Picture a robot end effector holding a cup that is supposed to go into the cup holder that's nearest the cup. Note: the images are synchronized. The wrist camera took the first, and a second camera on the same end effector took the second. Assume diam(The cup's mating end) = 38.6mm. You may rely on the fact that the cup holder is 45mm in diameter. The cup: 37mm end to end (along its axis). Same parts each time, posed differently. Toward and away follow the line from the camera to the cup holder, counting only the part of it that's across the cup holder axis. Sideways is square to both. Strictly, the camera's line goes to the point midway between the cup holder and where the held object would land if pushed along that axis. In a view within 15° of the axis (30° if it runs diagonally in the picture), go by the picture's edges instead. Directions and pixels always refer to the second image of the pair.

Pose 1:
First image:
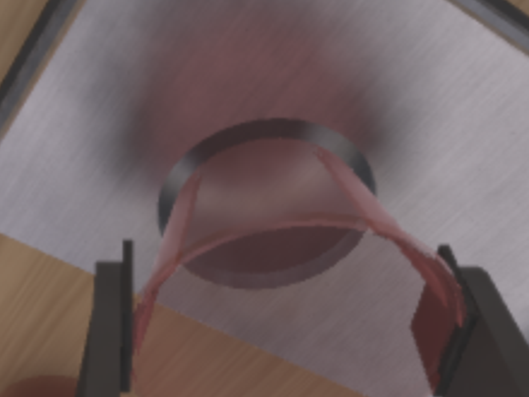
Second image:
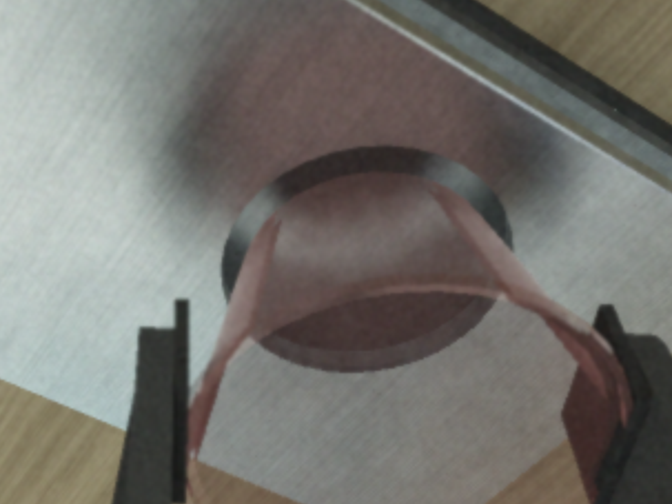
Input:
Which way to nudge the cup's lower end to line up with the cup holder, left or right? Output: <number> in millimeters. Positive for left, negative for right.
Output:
0.0
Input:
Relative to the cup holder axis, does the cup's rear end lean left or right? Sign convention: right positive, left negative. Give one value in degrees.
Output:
0
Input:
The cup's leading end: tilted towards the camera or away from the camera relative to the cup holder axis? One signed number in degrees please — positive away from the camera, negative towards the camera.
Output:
0
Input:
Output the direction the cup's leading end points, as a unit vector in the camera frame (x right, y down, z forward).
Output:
[0.02, -0.69, 0.73]
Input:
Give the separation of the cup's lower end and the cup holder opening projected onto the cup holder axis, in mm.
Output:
1.8 mm

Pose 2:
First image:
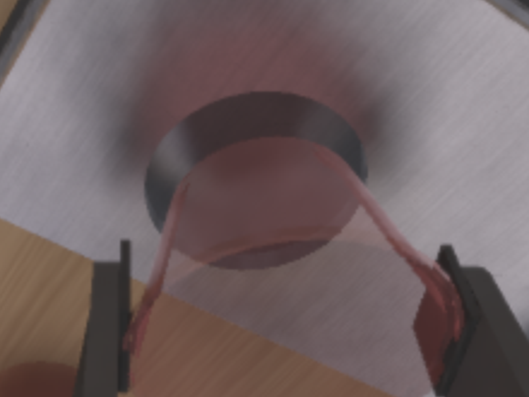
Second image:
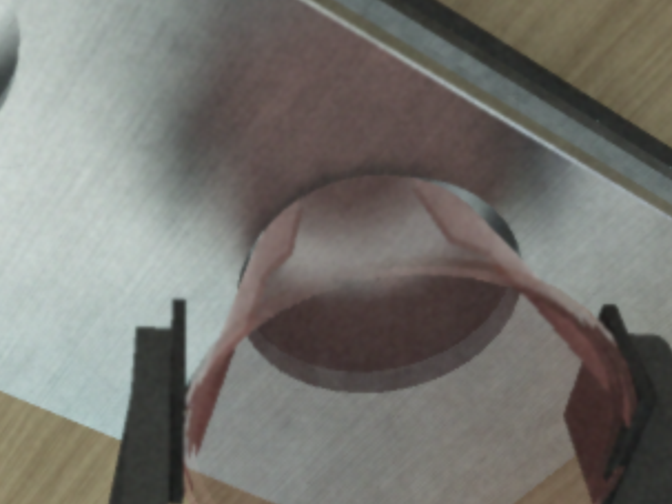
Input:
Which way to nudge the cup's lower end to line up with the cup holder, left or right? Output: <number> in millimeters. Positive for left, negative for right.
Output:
-0.9
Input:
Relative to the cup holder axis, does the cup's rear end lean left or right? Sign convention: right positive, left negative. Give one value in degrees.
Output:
0
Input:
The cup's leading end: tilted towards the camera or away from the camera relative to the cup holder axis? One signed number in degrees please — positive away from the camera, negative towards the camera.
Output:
4
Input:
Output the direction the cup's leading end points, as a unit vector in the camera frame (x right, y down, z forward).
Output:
[0.04, -0.64, 0.77]
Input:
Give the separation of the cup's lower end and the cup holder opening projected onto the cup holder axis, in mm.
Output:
2.5 mm

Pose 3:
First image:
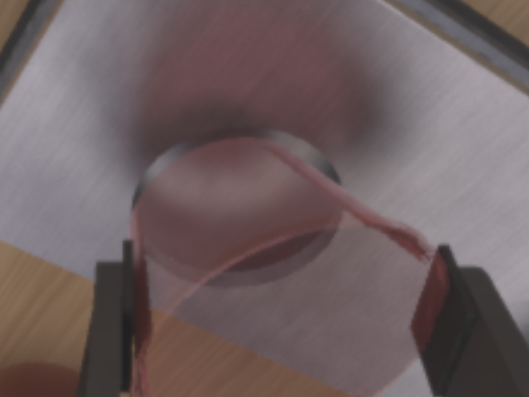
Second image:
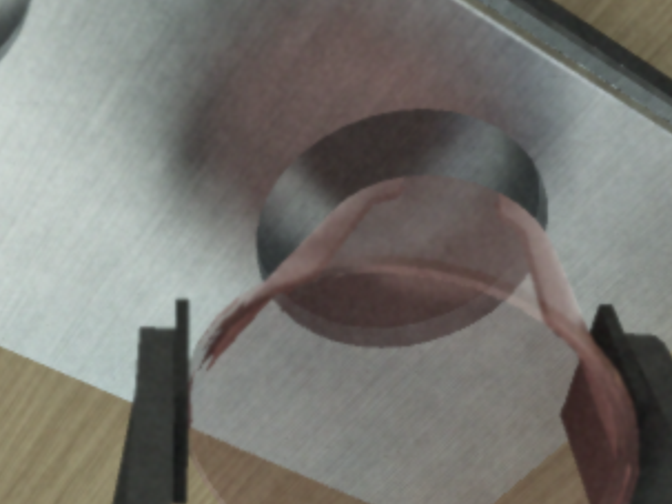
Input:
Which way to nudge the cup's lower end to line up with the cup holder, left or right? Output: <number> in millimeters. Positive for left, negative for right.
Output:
2.4
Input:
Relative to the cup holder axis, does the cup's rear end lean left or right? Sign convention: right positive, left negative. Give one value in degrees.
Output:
-16
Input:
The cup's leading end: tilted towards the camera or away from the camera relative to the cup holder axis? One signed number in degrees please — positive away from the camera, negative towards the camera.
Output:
6
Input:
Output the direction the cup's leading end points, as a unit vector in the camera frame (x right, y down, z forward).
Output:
[0.29, -0.63, 0.72]
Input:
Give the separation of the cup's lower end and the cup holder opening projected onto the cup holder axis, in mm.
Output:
5.8 mm

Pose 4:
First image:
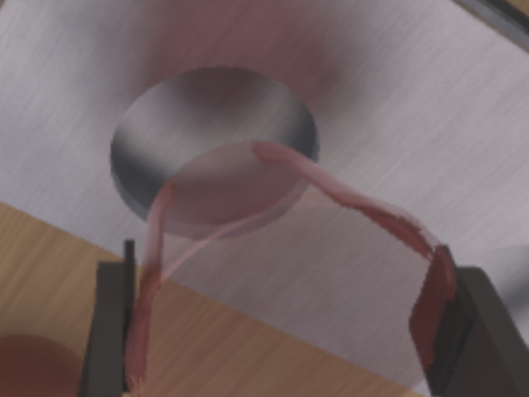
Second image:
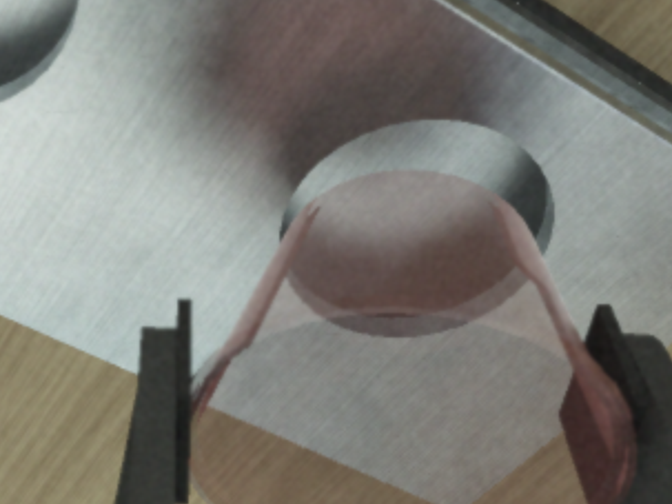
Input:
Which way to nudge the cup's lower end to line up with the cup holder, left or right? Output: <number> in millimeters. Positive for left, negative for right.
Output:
-2.5
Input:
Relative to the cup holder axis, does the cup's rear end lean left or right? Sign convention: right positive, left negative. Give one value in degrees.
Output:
-10
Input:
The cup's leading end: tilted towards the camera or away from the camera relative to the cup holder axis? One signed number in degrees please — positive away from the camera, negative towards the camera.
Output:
-2
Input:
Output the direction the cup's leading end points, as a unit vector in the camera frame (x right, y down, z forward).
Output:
[0.17, -0.74, 0.65]
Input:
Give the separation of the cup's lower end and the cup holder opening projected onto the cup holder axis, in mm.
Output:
15.0 mm

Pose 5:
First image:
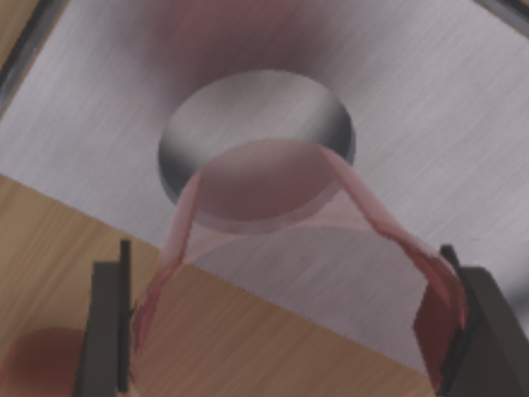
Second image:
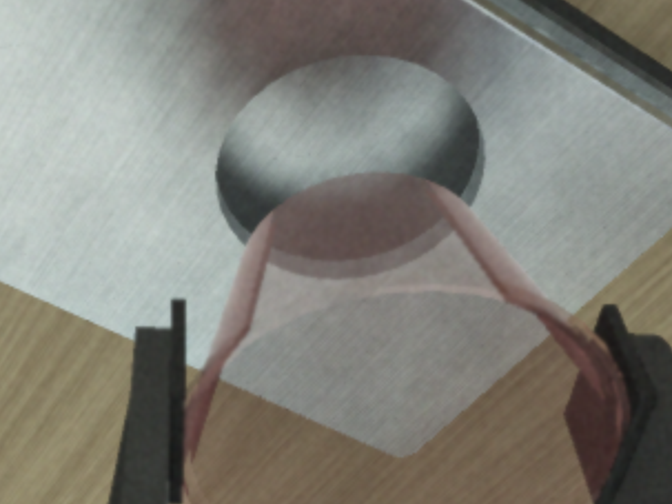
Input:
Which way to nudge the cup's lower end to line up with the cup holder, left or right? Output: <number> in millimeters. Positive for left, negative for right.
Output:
-0.5
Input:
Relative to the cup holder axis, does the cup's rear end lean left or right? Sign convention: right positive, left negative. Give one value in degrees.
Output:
0
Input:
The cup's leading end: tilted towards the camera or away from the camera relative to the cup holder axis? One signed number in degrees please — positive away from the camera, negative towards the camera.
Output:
0
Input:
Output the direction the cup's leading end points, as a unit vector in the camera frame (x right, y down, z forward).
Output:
[0.02, -0.69, 0.73]
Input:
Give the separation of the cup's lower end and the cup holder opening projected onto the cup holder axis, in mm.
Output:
23.9 mm

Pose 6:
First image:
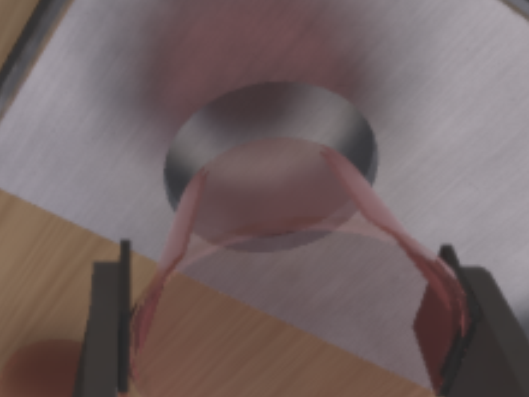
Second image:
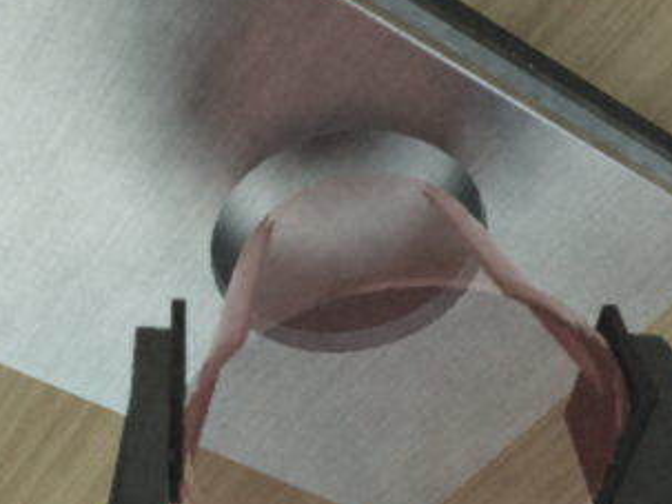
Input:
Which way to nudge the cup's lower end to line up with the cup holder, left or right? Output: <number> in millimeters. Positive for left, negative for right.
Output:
0.9
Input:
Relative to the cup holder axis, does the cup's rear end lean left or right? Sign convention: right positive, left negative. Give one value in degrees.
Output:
0
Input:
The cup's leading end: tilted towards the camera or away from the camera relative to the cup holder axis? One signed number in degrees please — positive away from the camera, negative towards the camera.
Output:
0
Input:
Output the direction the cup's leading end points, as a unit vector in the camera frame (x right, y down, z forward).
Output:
[0.00, -0.67, 0.74]
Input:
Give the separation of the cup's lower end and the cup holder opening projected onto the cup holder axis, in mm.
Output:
10.6 mm
